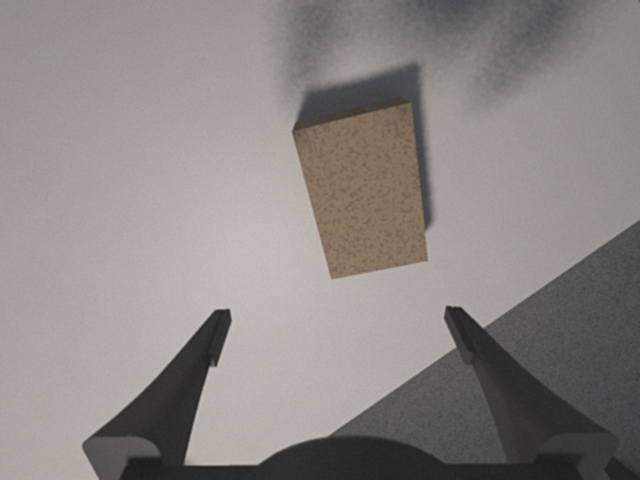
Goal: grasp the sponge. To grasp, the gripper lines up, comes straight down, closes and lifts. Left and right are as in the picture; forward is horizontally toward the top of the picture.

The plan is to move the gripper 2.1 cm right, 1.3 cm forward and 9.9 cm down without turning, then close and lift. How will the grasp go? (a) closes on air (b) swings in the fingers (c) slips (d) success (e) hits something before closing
d

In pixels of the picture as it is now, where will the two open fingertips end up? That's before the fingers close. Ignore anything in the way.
(294, 200) and (434, 198)

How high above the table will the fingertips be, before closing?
1.6 cm
